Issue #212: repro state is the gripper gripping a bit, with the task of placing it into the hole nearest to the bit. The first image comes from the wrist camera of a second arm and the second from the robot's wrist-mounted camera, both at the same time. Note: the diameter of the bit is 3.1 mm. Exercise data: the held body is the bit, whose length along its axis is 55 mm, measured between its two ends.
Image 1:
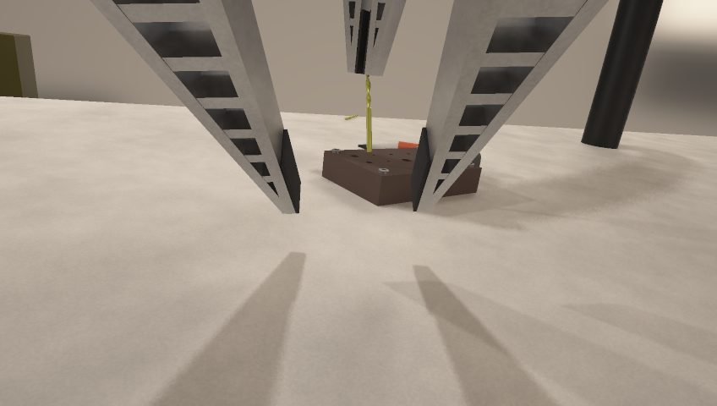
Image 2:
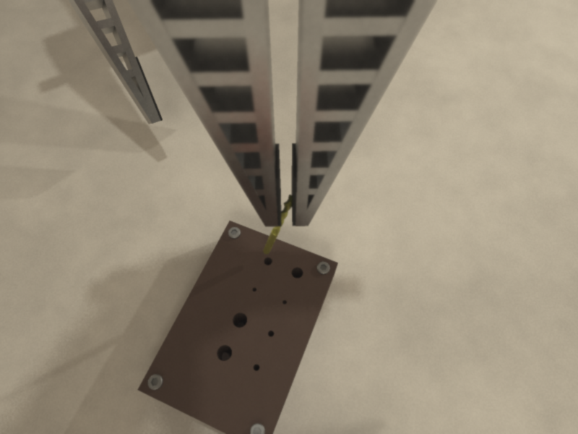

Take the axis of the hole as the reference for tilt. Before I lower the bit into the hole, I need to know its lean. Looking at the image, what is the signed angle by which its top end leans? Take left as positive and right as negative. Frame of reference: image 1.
9°
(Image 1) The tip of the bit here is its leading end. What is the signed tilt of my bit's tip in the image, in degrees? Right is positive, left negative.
9°
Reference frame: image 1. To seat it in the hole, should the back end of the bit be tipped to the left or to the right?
right
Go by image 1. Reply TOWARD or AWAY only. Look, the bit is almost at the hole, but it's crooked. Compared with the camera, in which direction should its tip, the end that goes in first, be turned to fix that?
AWAY
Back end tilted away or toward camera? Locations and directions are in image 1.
away
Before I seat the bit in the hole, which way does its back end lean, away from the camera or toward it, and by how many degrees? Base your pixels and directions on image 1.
Away from the camera, by 8 degrees.
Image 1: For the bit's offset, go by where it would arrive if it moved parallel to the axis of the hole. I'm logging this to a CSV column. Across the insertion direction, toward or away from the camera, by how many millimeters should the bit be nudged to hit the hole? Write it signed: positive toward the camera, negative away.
-2
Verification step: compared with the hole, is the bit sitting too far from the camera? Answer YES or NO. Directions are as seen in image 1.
NO
